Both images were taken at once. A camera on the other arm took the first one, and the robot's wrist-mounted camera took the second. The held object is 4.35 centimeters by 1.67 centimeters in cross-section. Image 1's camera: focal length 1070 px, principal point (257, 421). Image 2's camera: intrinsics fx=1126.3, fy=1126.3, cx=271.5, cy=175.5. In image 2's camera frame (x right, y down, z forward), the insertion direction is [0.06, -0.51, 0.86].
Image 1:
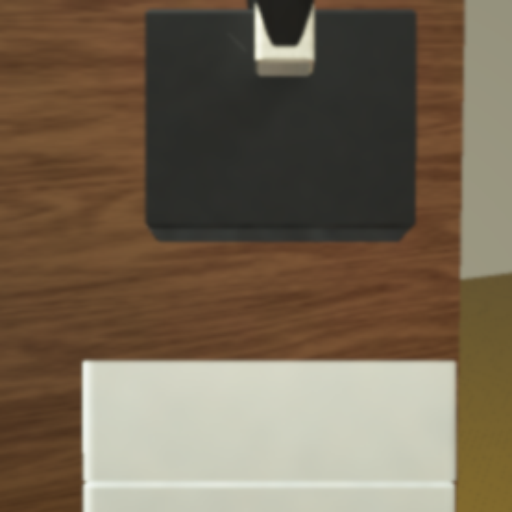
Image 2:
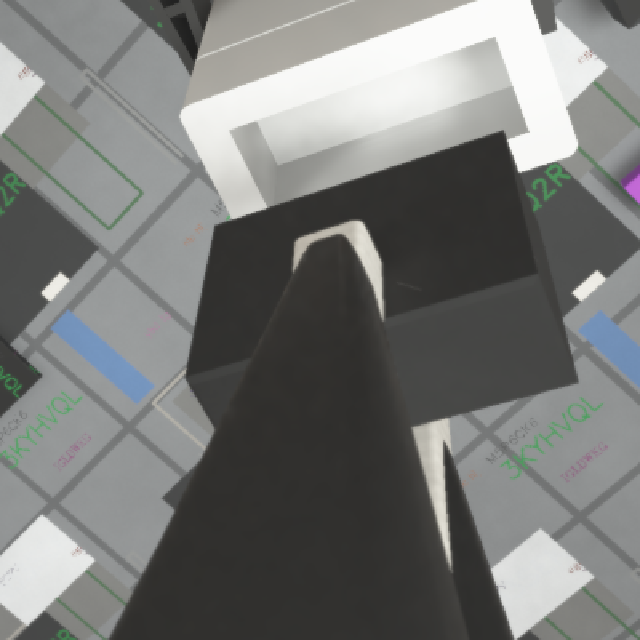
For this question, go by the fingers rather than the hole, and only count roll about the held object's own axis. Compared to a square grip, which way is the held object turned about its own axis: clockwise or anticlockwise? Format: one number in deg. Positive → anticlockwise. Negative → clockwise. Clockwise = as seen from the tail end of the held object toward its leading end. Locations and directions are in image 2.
0

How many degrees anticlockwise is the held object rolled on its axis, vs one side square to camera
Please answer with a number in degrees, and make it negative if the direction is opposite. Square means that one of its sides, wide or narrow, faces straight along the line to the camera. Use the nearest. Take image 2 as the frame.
19

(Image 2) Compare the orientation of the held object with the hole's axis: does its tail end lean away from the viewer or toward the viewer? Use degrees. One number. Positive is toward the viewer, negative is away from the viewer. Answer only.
0

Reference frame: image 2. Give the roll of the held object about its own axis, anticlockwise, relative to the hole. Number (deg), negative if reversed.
0

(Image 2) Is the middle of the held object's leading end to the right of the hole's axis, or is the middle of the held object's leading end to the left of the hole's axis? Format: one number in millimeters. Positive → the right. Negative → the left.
-1

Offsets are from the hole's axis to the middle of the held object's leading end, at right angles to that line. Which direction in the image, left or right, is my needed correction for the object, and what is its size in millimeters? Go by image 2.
Right, 1 mm

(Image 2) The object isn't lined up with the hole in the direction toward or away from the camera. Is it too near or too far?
Too far

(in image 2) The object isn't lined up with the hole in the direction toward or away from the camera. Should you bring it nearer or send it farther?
Nearer
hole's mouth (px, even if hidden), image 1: (268, 364)
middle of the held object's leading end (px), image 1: (279, 236)
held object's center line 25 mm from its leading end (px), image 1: (279, 86)
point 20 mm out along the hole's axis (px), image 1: (268, 243)
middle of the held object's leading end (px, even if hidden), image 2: (374, 222)
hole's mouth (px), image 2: (377, 131)
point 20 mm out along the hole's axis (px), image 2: (380, 196)
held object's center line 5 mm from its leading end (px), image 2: (375, 242)
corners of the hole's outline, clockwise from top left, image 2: (228, 130), (495, 36), (529, 132), (271, 216)
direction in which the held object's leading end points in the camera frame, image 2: [0.06, -0.51, 0.86]
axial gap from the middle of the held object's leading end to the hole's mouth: 22 mm
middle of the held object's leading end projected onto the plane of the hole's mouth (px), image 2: (373, 149)
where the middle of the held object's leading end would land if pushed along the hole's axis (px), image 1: (279, 364)
